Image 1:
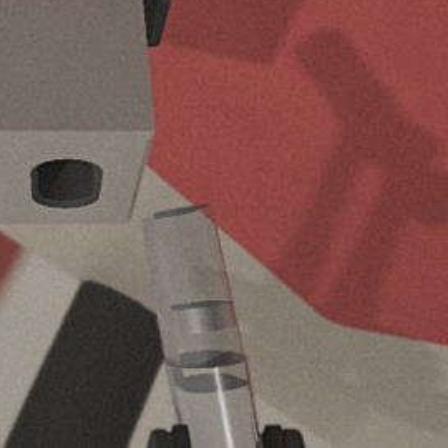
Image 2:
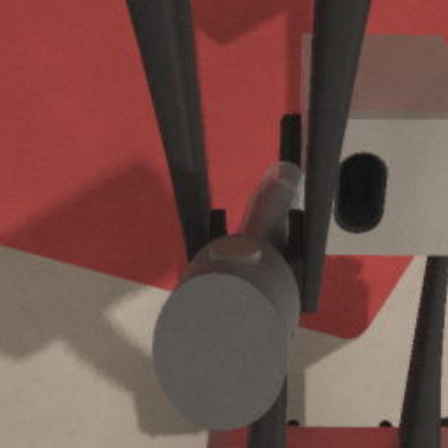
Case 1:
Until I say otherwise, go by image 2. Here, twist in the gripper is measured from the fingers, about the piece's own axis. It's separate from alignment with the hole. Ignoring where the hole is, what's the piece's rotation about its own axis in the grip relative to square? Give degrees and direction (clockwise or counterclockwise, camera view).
3.8° clockwise
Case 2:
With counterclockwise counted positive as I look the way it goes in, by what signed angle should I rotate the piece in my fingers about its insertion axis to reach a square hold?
3.8°
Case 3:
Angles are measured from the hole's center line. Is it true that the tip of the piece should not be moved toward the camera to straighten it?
No
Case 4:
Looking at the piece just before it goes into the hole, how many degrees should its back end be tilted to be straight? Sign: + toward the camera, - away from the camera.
-15.0°
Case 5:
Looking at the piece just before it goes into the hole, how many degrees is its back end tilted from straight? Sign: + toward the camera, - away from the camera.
+15.0°
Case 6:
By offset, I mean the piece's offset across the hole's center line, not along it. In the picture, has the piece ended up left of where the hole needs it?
Yes
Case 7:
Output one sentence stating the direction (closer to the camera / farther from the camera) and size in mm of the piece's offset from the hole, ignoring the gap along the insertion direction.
The piece is 2 mm closer to the camera.
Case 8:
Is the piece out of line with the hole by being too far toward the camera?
Yes
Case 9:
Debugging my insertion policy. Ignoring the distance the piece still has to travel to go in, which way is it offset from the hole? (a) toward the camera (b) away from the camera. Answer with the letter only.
a
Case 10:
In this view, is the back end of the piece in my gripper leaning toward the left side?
Yes
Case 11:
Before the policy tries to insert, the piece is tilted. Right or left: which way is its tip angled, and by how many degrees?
Right, 6.2 degrees
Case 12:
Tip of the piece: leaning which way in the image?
Right
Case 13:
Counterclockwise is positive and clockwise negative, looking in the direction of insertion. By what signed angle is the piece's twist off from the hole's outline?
-2.9°
